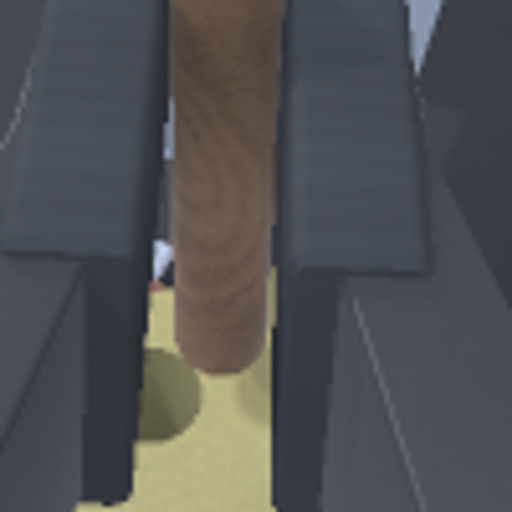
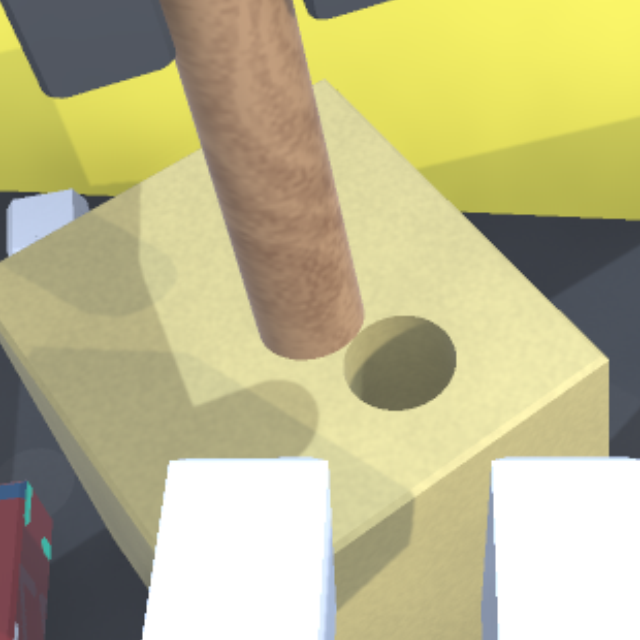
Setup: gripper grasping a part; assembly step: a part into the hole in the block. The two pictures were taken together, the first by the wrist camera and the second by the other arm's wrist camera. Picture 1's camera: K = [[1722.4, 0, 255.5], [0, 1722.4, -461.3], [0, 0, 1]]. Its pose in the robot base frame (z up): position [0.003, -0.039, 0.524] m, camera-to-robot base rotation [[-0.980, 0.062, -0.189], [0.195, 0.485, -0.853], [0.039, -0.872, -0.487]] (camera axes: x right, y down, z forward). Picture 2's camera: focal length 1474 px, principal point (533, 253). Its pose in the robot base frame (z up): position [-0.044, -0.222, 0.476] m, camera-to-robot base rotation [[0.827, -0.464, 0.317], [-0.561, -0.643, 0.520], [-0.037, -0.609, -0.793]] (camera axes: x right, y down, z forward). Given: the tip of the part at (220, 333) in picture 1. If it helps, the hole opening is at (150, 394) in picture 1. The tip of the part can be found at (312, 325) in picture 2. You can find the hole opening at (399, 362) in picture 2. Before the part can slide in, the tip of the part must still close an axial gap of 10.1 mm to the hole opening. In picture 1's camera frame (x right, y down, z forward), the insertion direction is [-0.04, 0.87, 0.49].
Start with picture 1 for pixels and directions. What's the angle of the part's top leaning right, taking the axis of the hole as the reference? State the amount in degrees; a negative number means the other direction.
-1

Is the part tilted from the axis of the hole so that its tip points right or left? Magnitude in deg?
1° right

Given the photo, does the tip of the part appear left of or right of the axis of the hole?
Right

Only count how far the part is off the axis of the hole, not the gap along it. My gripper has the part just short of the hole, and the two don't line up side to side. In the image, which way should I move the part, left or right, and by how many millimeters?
Left, 6.9 mm

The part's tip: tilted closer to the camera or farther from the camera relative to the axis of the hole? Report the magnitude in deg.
9° farther

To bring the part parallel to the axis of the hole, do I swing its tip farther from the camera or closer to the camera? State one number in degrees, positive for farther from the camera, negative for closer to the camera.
-9

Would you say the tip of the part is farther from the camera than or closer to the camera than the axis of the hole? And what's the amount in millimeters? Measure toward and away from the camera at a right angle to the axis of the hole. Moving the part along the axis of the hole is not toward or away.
0.1 mm closer
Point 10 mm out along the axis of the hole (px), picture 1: (151, 331)
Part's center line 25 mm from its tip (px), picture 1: (222, 193)
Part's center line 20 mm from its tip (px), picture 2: (266, 150)
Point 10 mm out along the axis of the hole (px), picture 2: (387, 299)
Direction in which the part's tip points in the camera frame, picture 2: [0.08, 0.71, 0.69]
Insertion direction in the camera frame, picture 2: [0.04, 0.61, 0.79]
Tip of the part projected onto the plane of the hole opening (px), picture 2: (329, 387)
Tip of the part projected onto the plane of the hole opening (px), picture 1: (217, 397)
